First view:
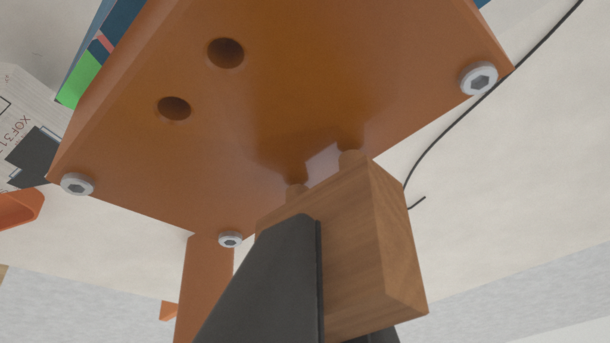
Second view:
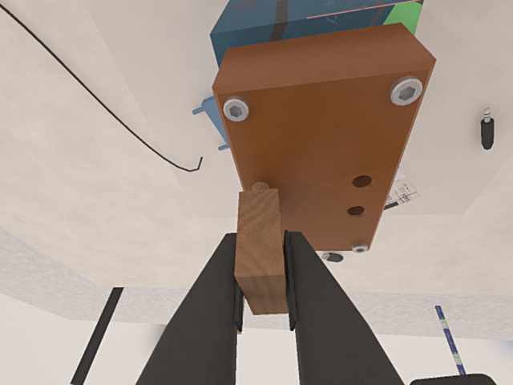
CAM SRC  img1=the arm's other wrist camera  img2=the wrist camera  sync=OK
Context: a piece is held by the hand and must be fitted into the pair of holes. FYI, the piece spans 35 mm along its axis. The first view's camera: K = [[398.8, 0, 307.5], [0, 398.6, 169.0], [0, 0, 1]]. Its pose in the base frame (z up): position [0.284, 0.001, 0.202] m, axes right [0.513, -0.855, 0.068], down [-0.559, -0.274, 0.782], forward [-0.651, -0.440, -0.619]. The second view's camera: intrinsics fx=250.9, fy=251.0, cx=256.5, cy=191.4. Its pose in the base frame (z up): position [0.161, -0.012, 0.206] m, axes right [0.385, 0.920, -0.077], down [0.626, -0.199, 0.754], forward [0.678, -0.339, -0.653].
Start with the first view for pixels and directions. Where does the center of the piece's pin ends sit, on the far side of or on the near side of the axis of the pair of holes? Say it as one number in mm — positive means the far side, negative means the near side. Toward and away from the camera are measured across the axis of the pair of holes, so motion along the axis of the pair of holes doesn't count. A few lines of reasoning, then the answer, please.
The first view: tip at [323, 174], pair of holes at [198, 85]
The second view: tip at [263, 201], pair of holes at [358, 198]
Let g be the gap along the axis, d the offset away from the first view's camera, and s the offset to the right in the first view
s ≈ 24.4 mm
In the first view it looks 13.7 mm out along the axis: 0.65 g + 0.73 d - 0.19 s = 13.7
In the second view it looks -5.9 mm out along the axis: 0.79 g - 0.56 d + 0.26 s = -5.9
Solving: g = 1.4 mm, d = 23.9 mm
Final answer: 23.9

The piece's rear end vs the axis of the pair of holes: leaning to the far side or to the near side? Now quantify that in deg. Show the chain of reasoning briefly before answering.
If it were straight, the piece would be seen about 53° from end-on
It's seen about 49° from end-on
Its rear end leans 53 - 49 = 4° to the near side, so its tip points to the far side
Final answer: Near side, 4°

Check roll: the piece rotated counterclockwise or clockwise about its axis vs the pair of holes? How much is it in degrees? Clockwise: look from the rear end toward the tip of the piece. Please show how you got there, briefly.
Across its tip, its midline runs from [289, 195] to [362, 150]
Matched to the pair of holes, that would run from [290, 195] to [361, 149]
So it's rolled about 2° clockwise
Final answer: Clockwise, 2°

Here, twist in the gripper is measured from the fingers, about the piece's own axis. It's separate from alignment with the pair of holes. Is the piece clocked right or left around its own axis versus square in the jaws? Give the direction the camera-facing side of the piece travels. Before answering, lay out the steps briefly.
Across its tip, its midline runs from [289, 195] to [362, 150]
Square in the fingers, that would run from [286, 193] to [364, 153]
So it's rolled about 5° left
Final answer: Left

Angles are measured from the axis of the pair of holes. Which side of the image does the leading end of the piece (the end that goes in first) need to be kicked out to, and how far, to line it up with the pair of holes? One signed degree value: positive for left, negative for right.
4°

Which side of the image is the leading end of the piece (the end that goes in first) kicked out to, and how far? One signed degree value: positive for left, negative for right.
-4°
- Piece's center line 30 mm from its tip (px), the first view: [329, 303]
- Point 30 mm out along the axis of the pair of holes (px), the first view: [174, 238]
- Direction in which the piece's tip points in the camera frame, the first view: [-0.01, -0.75, 0.67]
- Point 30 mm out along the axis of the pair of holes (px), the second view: [379, 282]
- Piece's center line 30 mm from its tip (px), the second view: [265, 281]
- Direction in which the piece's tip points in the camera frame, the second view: [-0.01, -0.75, 0.67]
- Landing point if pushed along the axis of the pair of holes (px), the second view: [263, 198]
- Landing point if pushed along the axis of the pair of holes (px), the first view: [323, 169]

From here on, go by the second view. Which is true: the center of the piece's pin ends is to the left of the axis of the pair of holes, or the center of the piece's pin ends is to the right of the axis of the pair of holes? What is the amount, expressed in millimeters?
Left, 33.9 mm

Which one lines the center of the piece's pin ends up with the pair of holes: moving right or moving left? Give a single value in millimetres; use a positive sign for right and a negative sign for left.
33.9
